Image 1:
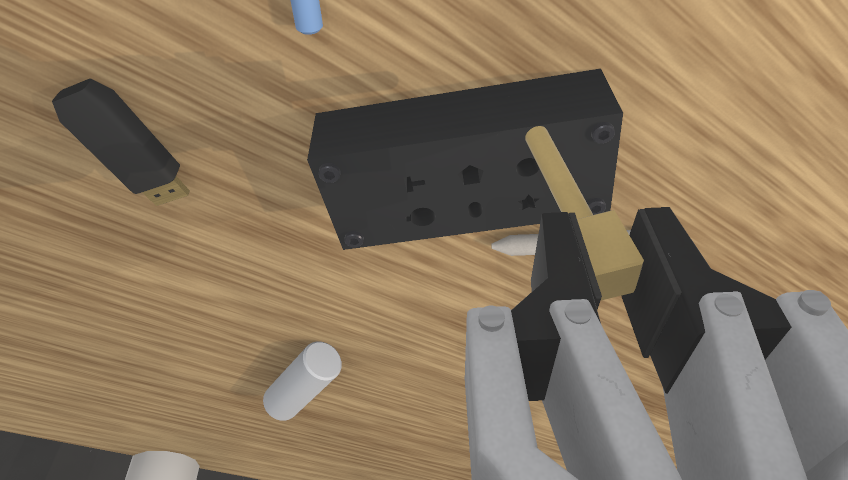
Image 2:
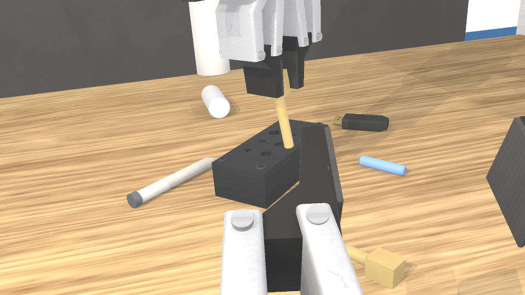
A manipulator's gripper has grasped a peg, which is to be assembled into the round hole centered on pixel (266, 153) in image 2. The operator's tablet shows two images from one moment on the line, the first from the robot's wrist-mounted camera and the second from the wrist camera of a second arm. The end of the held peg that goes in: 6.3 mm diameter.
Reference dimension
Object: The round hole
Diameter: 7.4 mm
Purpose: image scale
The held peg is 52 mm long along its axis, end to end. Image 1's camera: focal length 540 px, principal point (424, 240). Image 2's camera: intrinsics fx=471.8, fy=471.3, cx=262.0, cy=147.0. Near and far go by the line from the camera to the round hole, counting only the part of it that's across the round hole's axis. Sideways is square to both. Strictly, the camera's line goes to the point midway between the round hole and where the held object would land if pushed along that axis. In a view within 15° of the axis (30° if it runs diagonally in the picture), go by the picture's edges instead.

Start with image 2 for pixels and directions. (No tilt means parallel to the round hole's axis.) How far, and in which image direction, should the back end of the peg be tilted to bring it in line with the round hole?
8° to the right

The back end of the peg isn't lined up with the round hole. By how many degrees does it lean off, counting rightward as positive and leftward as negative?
-8°

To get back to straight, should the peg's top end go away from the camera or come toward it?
Away

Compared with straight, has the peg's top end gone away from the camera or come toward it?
Toward

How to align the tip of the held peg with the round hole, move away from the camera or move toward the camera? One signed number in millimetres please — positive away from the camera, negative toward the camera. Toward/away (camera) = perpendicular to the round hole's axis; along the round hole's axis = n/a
10.9

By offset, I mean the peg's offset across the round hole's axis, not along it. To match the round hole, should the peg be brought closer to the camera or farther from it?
Farther
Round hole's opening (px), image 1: (527, 167)
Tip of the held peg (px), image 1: (536, 135)
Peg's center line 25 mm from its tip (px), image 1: (569, 198)
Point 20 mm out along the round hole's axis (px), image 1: (539, 211)
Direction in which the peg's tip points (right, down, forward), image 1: [-0.19, -0.75, 0.64]
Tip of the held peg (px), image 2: (289, 146)
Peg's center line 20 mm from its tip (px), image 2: (283, 118)
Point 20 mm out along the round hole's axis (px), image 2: (264, 126)
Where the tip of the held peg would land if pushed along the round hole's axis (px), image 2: (289, 158)
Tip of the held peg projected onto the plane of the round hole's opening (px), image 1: (530, 116)

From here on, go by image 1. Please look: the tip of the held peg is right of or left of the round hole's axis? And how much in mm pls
4.7 mm right

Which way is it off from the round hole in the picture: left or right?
Right

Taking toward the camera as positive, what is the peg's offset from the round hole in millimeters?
18.3 mm

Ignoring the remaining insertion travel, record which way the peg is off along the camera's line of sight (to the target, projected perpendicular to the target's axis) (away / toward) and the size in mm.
Toward, 18.3 mm
